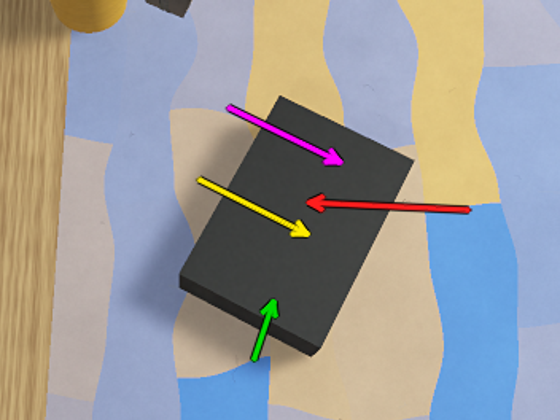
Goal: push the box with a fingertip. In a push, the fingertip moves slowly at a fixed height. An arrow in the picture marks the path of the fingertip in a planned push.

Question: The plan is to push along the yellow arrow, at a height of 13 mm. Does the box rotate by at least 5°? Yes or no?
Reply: No
